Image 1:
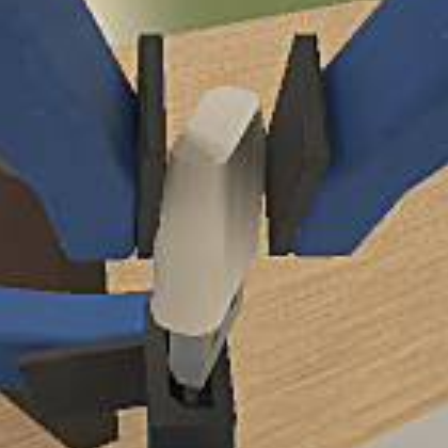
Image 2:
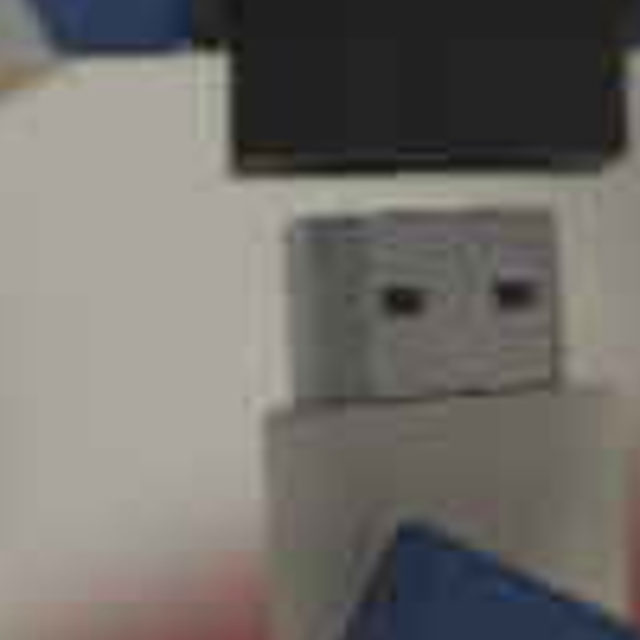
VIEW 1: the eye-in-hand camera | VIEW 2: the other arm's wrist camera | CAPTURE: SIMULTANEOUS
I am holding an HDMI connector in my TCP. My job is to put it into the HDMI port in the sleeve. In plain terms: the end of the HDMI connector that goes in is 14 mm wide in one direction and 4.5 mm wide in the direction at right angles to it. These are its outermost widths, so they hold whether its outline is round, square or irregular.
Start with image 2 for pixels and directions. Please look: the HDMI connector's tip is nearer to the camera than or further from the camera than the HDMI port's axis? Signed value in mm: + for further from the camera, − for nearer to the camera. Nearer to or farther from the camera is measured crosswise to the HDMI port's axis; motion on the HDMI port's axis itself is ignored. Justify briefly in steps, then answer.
Image 2: tip at (430, 213), HDMI port at (423, 166)
Image 1: tip at (202, 342), HDMI port at (187, 359)
Let g be the gap along the axis, d the offset away from image 2's camera, and s the offset to the right in image 2
s ≈ 0.3 mm
In image 2 it looks 2.3 mm out along the axis: 0.99 g + 0.12 d = 2.3
In image 1 it looks 1.6 mm across the axis (right is positive): 0.98 d - 0.17 s = 1.6
Solving: g = 2.1 mm, d = 1.7 mm
Answer: 1.7
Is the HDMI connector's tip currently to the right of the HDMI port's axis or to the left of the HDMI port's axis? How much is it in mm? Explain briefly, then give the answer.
Tip at (430, 213), HDMI port at (423, 166)
Gap along the axis ≈ 2.1 mm
Pushed straight in, it lands at (429, 170)
Its miss has a component of 6.3 px to the right
Scale that way ≈ 20.57 px/mm
Offset = 6.3 / 20.57 = 0.3 mm
Answer: 0.3 mm right
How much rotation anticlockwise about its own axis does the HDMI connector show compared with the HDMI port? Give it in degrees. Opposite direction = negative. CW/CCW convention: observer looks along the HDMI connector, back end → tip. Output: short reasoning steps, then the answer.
Across its tip, its midline runs from (302, 218) to (551, 208)
Matched to the HDMI port, that would run from (287, 222) to (571, 204)
So it's rolled about 23° clockwise
Answer: -23
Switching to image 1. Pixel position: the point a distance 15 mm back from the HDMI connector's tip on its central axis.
(210, 236)
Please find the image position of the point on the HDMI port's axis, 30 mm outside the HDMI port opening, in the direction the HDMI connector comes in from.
(189, 143)
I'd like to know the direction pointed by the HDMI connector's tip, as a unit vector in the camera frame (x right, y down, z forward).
[0.01, 0.79, 0.61]
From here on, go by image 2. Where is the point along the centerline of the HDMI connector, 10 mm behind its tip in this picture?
(443, 417)
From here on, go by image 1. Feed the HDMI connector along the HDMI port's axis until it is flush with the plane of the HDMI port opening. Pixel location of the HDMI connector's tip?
(202, 355)
